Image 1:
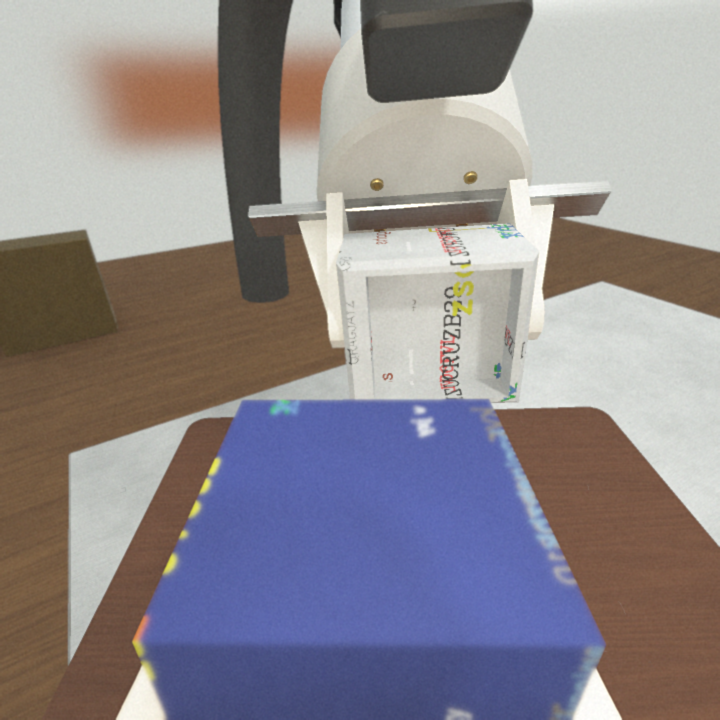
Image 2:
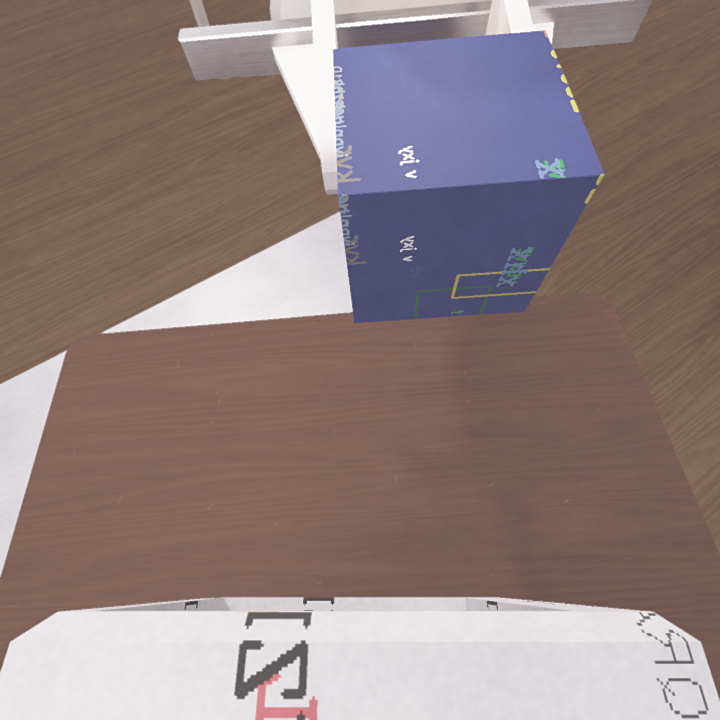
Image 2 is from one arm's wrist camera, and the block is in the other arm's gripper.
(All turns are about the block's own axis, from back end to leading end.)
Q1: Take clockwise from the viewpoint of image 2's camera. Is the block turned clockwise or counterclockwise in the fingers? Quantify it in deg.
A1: 0°

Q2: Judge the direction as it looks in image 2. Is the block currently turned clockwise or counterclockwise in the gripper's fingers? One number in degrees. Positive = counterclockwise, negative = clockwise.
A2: 0

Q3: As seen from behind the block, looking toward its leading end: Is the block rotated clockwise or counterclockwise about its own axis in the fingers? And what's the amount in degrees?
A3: 0°
